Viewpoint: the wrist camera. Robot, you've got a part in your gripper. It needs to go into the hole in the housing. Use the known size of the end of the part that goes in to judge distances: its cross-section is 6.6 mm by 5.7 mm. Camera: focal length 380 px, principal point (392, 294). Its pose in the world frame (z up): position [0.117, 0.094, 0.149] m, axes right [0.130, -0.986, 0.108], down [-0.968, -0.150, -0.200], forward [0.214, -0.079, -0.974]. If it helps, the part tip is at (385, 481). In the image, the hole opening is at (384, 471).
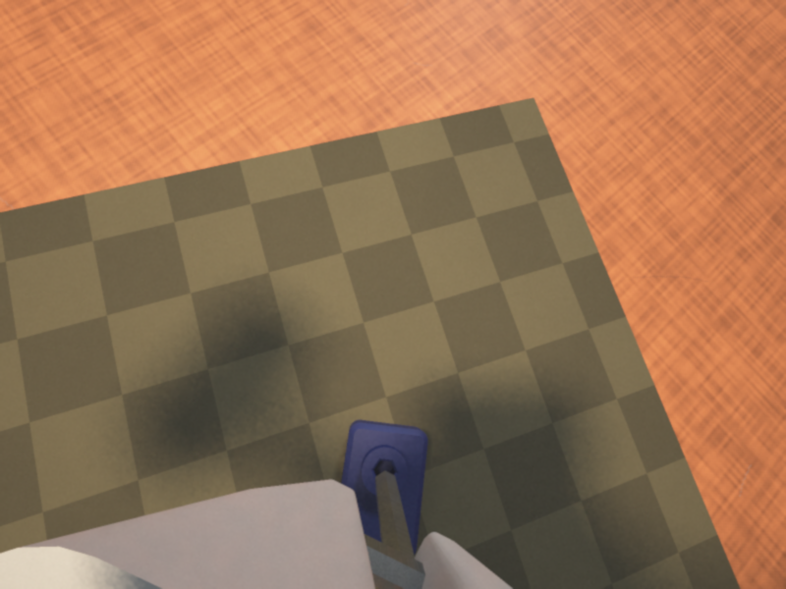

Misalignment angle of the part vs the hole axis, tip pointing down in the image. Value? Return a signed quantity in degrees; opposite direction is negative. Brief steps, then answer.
Tip at (385, 481)
30 mm back along its center line: (396, 546)
If it were straight, that would be at (397, 521)
The difference has a component of 26.3 px down in the image
At about 5.27 px/mm, that's 26.3 / 5.27 = 5.0 mm
Its back end leans asin(5.0 / 30) = 10° that way, so its tip points up in the image
So: -10
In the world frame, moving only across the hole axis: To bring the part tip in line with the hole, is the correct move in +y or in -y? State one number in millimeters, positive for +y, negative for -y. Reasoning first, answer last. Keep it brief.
Move right ≈ 1.3 mm, along [0.13, -0.99, 0.00]
Move down in the image ≈ 1.3 mm, along [-0.99, -0.13, 0.00]
y: 1.3 × -0.99 + 1.3 × -0.13 = -1.5 mm
So: -1.5
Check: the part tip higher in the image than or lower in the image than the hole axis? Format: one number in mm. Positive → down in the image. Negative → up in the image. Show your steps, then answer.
Tip at (385, 481), hole at (384, 471)
Gap along the axis ≈ 16.3 mm
Pushed straight in, it lands at (380, 467)
Its miss has a component of 4.1 px up in the image
Scale that way ≈ 3.25 px/mm
Offset = 4.1 / 3.25 = 1.3 mm
So: -1.3
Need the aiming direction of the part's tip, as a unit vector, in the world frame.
[0.17, 0.01, -0.99]
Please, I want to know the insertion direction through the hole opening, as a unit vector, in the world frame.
[0.00, 0.00, -1.00]
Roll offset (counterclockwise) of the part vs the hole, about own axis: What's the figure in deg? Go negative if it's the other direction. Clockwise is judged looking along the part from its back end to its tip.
-20
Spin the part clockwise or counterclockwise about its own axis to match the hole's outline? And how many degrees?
Counterclockwise, 20°
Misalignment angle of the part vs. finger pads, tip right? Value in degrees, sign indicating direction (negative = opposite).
0
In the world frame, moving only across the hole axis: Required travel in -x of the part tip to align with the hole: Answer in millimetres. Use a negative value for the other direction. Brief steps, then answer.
Move right ≈ 1.3 mm, along [0.13, -0.99, 0.00]
Move down in the image ≈ 1.3 mm, along [-0.99, -0.13, 0.00]
x: 1.3 × 0.13 + 1.3 × -0.99 = -1.1 mm
So: 1.1
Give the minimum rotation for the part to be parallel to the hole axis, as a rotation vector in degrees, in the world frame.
[-1, 10, 0]
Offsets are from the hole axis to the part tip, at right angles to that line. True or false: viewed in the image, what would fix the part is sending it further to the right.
True
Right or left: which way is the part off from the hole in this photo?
It's off to the left.
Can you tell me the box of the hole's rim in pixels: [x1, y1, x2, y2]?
[374, 460, 395, 482]
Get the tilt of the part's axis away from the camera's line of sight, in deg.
25°
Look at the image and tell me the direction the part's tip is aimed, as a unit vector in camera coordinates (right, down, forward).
[-0.10, 0.04, 0.99]
